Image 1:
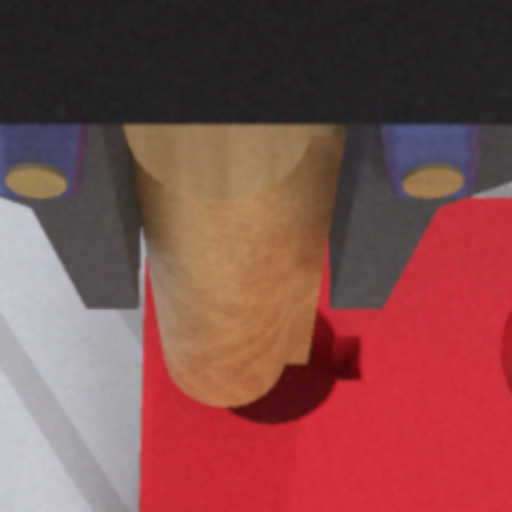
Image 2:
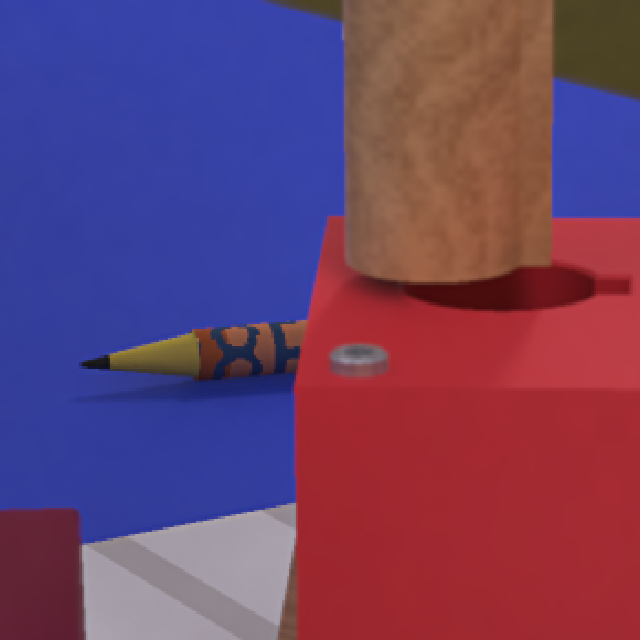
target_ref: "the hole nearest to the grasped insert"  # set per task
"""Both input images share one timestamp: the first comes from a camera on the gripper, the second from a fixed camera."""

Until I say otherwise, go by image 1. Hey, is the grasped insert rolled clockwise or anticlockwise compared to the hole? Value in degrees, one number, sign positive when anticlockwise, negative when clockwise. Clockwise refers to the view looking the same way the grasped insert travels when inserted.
0.0

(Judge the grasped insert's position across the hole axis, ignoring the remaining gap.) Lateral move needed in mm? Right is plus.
6.5 mm

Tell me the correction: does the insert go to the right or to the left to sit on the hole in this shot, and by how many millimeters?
To the right, 6.5 millimeters

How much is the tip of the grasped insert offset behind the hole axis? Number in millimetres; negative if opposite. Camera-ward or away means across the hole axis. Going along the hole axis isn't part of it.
+0.2
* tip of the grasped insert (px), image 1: [225, 348]
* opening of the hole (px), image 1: [271, 356]
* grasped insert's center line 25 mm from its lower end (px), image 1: [223, 273]
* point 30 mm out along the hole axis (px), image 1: [279, 267]
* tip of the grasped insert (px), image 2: [434, 259]
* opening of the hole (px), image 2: [501, 283]
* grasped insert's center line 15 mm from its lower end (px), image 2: [433, 105]
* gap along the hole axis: 2.2 mm
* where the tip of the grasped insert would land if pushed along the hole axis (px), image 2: [434, 281]
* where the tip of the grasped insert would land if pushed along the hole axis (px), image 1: [225, 353]

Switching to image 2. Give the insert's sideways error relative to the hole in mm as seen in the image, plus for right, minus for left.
-6.4 mm

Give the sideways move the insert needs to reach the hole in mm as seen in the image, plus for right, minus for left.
+6.4 mm
